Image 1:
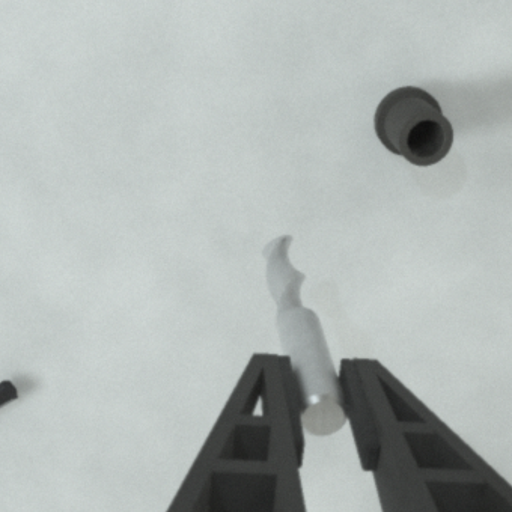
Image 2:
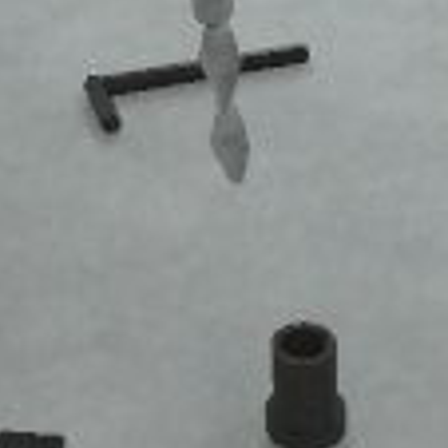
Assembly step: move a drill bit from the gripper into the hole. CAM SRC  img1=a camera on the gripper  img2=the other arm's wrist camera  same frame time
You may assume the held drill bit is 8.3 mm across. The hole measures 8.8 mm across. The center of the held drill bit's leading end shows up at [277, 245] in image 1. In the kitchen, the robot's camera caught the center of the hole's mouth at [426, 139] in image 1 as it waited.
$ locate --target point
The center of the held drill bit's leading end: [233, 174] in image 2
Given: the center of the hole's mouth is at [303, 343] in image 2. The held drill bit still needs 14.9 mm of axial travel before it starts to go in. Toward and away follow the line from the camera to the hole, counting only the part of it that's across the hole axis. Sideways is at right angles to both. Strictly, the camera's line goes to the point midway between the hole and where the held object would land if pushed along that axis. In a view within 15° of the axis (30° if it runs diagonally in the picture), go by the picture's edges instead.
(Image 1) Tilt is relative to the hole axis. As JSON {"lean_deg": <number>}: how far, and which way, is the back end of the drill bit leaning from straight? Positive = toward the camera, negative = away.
{"lean_deg": -4}
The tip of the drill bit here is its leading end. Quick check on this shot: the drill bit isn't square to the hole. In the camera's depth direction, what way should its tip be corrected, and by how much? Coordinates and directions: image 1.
Away from the camera, 4°
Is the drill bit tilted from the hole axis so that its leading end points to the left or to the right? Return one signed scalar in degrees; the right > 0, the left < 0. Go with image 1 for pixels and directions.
0
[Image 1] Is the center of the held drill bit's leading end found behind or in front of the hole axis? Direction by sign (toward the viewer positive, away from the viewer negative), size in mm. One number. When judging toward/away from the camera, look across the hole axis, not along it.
0
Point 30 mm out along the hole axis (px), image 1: [459, 171]
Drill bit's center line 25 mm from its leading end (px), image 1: [289, 293]
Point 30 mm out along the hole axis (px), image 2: [300, 217]
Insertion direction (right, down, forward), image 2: [-0.05, 0.89, 0.45]
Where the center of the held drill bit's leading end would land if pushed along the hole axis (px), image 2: [236, 230]
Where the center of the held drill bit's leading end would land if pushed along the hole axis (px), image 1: [273, 225]
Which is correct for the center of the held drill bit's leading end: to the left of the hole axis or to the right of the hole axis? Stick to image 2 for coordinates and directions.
Left
